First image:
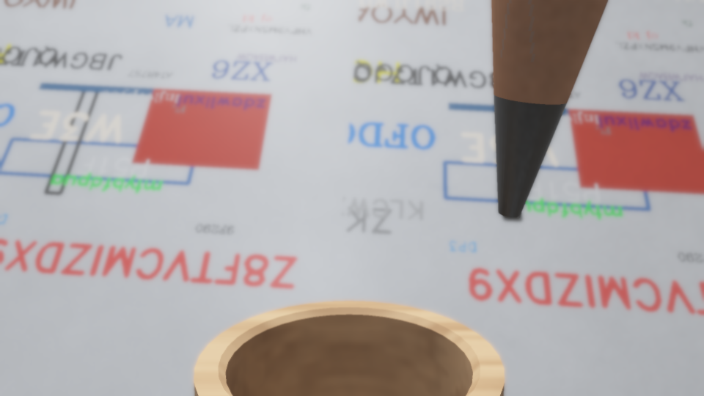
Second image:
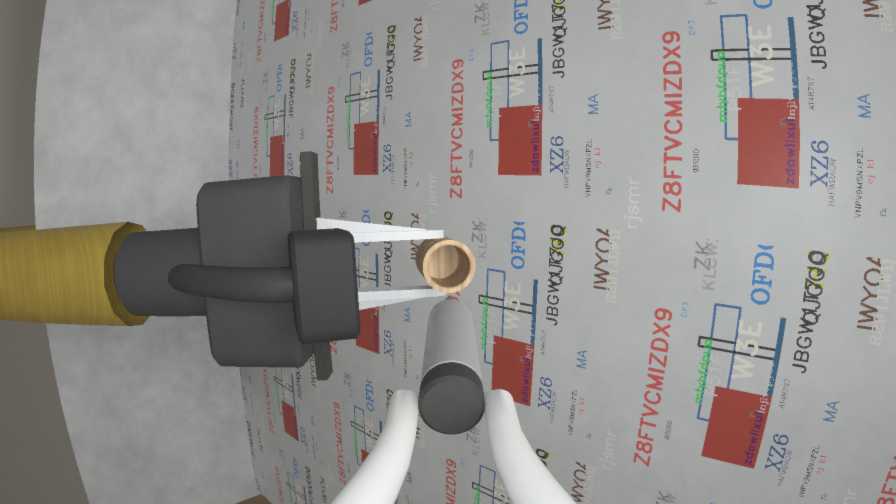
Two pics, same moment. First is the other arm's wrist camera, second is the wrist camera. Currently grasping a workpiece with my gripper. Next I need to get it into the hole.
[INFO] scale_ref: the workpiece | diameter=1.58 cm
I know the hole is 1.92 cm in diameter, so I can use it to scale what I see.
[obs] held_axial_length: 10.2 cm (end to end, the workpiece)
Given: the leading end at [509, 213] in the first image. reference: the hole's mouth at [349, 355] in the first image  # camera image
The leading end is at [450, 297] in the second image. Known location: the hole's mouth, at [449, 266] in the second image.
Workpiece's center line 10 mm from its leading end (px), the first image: [534, 70]
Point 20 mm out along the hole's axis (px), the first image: [349, 99]
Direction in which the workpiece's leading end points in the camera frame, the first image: [-0.07, 0.94, 0.34]
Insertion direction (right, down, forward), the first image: [0.00, 0.98, 0.19]
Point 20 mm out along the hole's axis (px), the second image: [457, 272]
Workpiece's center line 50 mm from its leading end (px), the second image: [450, 335]
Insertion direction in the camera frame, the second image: [-0.16, -0.09, 0.98]
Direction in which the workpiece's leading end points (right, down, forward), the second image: [0.00, -0.17, 0.99]
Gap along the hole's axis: 12.0 mm
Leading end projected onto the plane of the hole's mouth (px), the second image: [445, 292]
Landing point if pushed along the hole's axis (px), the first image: [500, 369]

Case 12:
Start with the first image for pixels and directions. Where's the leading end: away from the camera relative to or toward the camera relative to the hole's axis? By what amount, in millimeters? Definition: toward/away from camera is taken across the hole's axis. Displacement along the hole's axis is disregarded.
Toward, 0.5 mm

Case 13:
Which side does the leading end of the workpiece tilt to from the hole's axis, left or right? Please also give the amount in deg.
Left, 5 degrees

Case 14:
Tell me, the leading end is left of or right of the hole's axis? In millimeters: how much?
Right, 11.6 mm

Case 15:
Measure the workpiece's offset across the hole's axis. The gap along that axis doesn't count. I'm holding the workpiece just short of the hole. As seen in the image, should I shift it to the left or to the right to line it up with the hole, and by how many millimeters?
To the left, 11.6 mm

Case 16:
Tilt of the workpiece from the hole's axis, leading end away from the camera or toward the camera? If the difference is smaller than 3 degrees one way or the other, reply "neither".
Away

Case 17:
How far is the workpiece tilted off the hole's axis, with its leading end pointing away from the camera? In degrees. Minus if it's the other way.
9

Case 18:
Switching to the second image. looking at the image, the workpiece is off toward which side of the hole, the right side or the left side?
the left side

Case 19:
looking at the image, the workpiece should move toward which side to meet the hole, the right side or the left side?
the right side
